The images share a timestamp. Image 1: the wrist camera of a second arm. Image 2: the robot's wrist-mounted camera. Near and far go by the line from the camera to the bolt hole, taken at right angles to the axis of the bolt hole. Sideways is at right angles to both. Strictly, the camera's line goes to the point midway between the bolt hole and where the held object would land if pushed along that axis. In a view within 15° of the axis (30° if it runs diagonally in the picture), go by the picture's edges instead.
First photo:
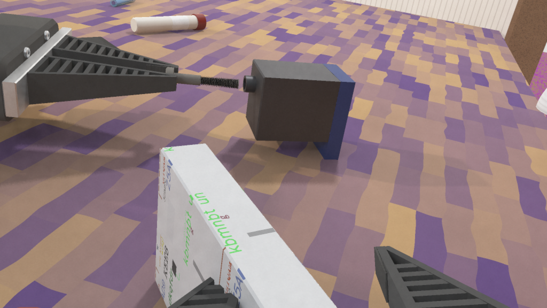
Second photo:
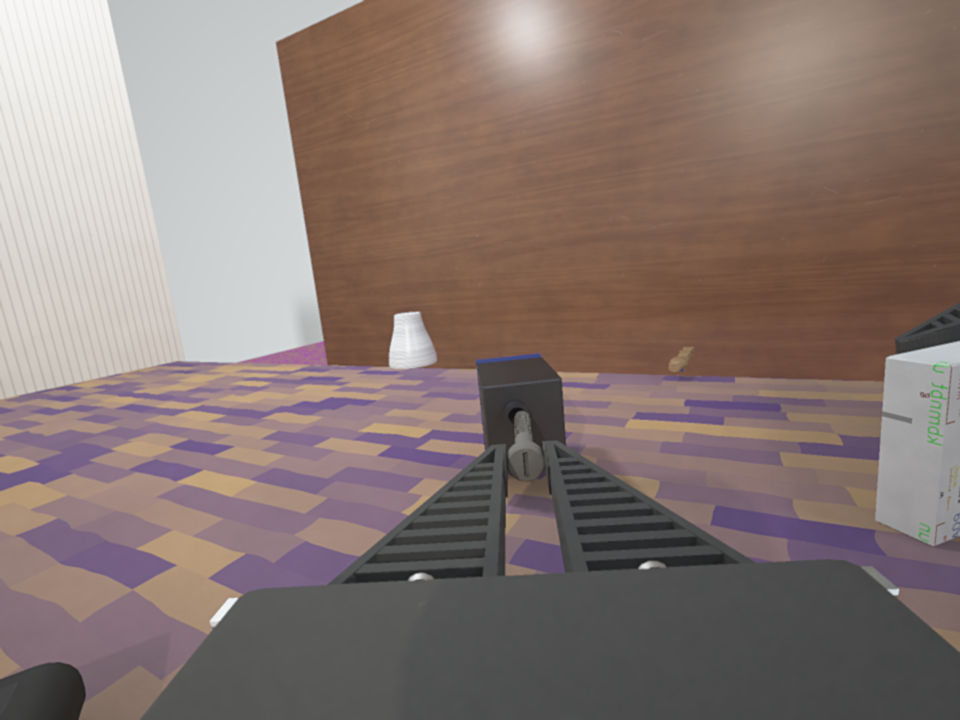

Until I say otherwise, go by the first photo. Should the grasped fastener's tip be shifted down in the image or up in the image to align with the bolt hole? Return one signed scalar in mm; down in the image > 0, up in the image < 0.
-0.4
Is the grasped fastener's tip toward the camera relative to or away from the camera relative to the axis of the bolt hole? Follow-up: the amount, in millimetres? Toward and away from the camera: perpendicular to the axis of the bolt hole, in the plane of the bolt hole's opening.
toward, 1.4 mm
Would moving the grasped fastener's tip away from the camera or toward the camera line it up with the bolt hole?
away
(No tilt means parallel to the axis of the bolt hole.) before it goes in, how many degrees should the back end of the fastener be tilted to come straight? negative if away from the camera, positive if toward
+6°
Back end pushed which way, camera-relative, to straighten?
Toward the camera.
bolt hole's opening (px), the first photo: (244, 83)
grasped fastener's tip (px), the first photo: (238, 84)
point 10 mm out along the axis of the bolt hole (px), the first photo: (227, 82)
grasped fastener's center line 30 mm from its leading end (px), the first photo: (185, 79)
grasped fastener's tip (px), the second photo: (522, 418)
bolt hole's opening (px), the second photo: (517, 415)
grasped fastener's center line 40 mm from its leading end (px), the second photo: (525, 462)
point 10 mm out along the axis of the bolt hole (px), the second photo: (520, 424)
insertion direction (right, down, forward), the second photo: [-0.06, -0.18, 0.98]
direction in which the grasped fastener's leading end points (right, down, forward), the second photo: [0.05, -0.18, 0.98]
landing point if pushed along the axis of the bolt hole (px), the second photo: (520, 415)
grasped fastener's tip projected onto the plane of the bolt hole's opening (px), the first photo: (245, 84)
